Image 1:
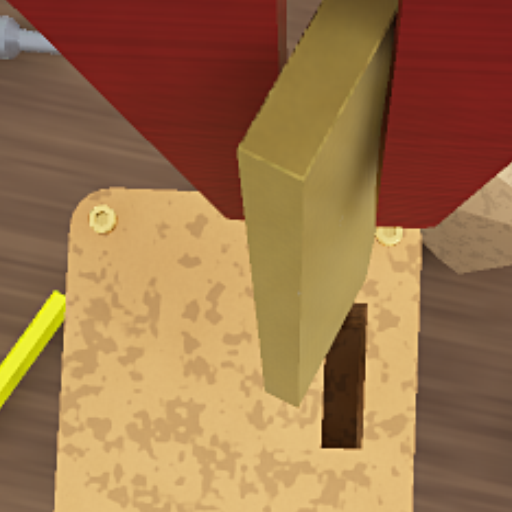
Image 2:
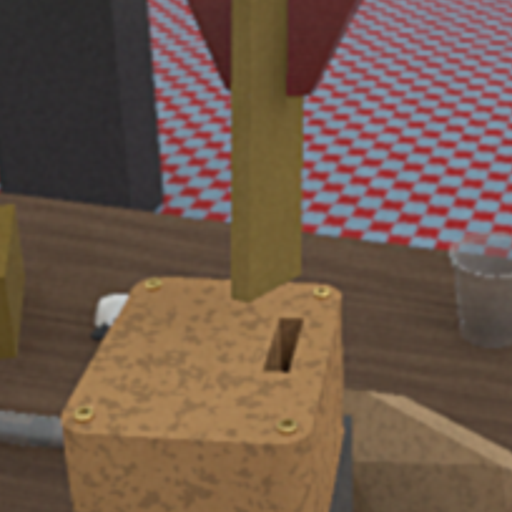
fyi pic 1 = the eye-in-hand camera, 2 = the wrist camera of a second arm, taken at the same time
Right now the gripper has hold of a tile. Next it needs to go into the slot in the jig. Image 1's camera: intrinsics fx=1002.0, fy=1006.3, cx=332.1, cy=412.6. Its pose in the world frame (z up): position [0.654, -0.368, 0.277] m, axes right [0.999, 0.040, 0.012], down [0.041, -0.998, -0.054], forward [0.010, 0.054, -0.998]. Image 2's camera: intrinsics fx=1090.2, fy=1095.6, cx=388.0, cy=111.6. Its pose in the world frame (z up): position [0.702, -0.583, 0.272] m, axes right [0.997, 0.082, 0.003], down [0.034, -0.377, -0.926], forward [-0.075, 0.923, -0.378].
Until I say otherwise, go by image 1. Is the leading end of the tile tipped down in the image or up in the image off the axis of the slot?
down
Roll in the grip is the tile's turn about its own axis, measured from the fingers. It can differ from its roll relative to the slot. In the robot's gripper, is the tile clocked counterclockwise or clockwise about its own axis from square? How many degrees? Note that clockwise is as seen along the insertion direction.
clockwise, 25 deg
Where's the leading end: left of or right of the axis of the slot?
left
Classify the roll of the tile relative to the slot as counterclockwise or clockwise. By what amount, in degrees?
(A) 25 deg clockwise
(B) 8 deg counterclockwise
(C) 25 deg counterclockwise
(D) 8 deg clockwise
A
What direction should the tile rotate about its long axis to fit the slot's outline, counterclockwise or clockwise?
counterclockwise
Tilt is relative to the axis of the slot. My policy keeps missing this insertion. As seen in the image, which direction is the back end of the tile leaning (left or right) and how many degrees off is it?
Right, 2 degrees
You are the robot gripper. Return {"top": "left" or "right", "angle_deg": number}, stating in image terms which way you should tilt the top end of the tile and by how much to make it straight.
{"top": "left", "angle_deg": 2}
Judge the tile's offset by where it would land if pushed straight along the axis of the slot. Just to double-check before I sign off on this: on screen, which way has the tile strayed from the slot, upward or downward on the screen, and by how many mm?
Upward, 4.8 mm
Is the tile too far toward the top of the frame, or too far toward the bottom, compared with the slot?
Too far toward the top
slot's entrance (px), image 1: (344, 375)
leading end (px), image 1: (316, 334)
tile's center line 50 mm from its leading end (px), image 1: (327, 192)
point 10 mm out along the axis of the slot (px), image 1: (346, 369)
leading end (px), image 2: (266, 286)
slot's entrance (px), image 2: (284, 344)
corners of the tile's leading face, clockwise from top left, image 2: (230, 299), (283, 270), (300, 275), (248, 304)
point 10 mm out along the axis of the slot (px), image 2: (282, 310)
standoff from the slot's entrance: 13.6 mm
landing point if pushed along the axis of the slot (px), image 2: (268, 332)
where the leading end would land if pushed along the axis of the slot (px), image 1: (316, 345)
